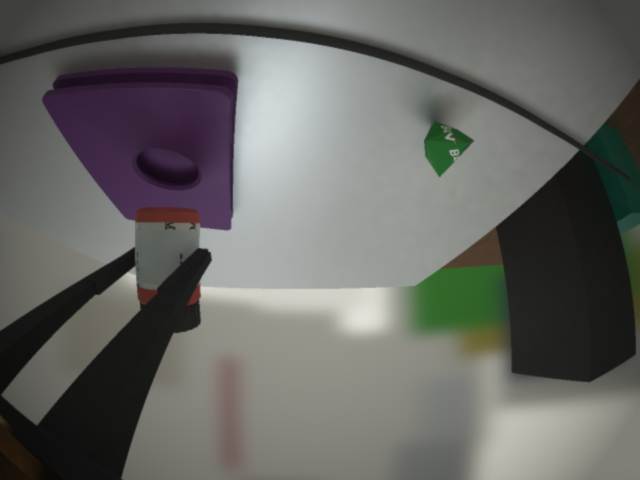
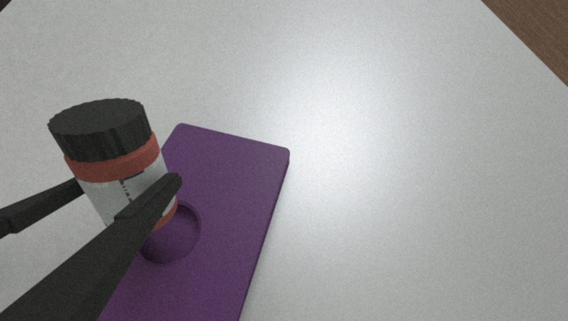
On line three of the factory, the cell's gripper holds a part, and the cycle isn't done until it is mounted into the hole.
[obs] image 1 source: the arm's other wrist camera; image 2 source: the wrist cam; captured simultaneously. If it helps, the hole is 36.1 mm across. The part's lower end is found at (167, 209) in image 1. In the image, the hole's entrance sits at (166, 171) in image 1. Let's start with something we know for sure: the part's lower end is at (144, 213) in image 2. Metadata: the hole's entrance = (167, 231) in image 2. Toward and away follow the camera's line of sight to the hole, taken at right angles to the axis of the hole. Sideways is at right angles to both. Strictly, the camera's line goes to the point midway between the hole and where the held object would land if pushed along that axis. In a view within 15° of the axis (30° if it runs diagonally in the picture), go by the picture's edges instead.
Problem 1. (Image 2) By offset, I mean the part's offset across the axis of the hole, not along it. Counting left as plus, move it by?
-5.0 mm
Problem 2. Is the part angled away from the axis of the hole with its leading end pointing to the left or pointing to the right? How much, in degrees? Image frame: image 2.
Left, 0.9 degrees
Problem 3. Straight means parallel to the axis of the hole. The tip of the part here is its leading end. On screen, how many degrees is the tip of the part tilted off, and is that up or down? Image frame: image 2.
21.7°, down
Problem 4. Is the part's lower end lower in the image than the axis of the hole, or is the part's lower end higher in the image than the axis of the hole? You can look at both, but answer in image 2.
Higher
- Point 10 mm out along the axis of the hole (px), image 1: (161, 188)
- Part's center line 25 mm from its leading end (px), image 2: (128, 177)
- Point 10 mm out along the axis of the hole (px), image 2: (160, 226)
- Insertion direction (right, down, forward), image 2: [-0.01, 0.53, 0.85]
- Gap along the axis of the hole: 20.2 mm
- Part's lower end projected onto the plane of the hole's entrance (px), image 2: (160, 224)
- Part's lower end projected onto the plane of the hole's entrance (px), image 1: (176, 174)
